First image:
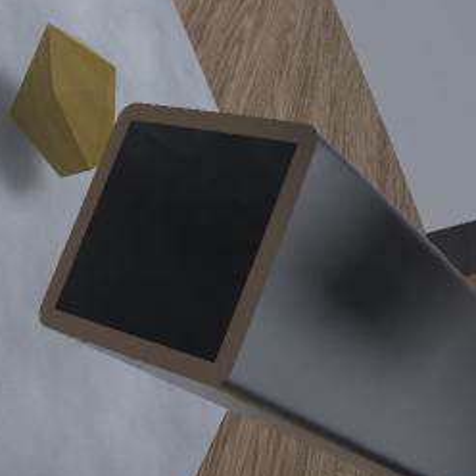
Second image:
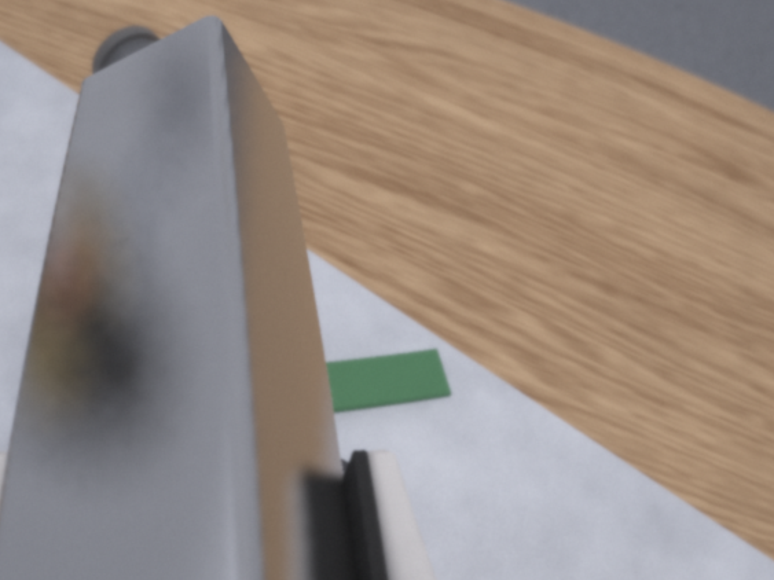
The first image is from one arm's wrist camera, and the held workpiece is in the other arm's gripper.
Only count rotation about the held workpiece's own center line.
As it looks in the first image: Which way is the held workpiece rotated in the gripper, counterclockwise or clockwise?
Clockwise
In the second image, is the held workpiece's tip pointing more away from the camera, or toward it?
Away
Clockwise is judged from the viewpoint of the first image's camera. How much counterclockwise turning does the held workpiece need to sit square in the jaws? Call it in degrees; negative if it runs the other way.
29
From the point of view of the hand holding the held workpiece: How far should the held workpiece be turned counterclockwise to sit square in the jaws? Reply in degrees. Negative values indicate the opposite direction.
-29
